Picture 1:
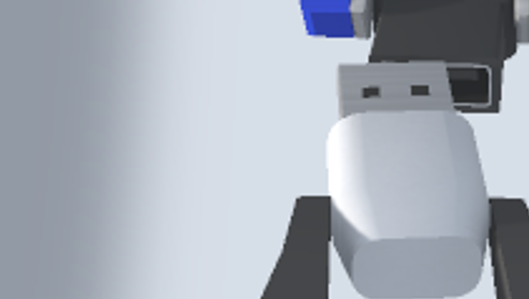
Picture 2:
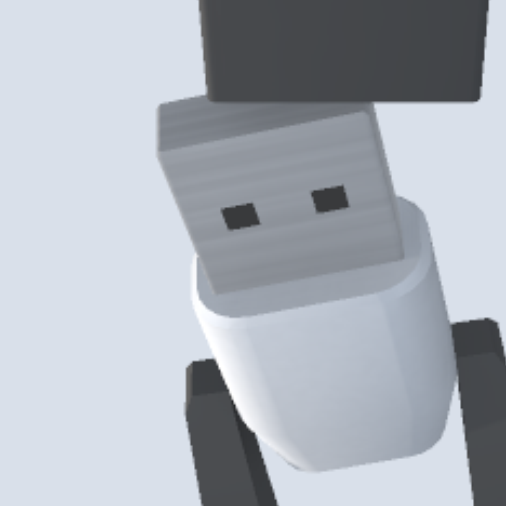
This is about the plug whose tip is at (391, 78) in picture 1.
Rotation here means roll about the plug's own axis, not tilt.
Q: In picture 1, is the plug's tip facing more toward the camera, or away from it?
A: away
